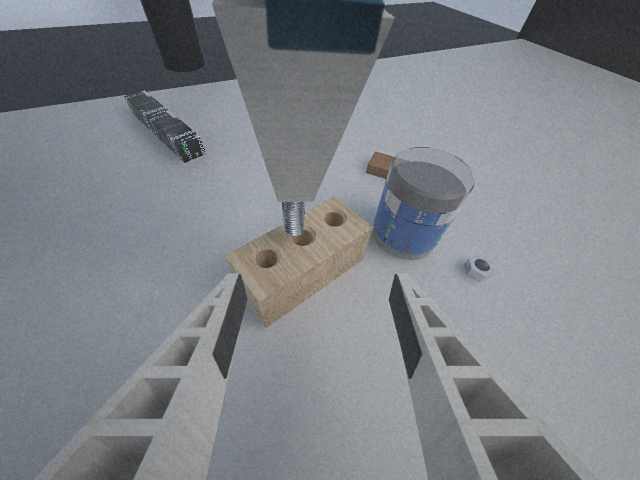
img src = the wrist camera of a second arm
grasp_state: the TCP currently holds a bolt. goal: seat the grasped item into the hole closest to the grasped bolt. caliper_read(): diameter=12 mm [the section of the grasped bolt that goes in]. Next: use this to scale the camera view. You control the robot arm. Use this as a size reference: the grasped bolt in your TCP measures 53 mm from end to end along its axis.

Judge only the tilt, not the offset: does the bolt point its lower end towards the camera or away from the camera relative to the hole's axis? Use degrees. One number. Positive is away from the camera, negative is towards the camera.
3
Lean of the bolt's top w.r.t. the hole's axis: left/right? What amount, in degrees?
2° right
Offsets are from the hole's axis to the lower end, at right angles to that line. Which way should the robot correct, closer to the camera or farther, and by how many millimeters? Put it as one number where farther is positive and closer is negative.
+2.6 mm
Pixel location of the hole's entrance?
(302, 235)
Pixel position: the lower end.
(293, 228)
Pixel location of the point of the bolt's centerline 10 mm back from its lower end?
(293, 216)
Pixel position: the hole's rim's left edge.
(291, 235)
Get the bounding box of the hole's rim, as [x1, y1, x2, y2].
[291, 227, 312, 243]
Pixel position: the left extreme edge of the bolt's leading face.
(283, 228)
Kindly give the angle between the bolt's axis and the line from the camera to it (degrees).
37
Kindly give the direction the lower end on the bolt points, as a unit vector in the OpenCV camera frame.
[-0.08, 0.57, 0.82]
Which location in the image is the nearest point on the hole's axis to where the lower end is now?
(302, 224)
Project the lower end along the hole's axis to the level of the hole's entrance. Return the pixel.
(294, 239)
